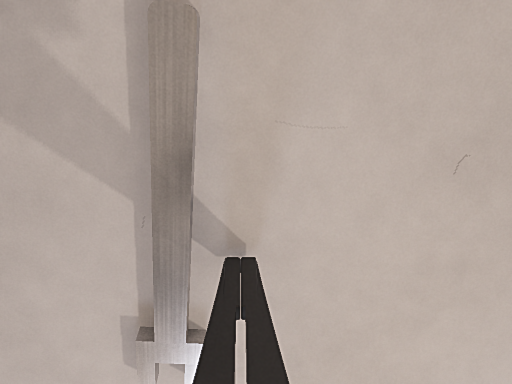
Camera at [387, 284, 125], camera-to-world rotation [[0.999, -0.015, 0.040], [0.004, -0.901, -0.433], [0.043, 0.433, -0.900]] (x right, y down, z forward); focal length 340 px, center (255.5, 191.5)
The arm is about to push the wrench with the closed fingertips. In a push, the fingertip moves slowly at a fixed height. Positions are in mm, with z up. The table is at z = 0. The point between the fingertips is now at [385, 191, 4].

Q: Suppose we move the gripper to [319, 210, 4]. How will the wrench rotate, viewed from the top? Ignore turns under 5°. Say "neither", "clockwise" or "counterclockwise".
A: counterclockwise
